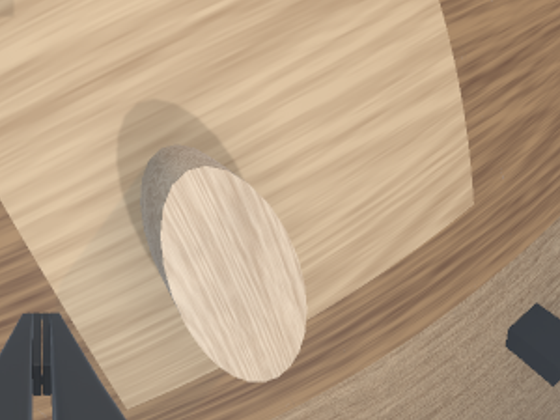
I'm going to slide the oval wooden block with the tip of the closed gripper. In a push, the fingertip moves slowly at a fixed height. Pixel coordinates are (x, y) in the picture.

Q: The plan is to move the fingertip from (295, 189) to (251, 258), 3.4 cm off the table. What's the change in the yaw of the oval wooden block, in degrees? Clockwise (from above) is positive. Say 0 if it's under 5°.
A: 0
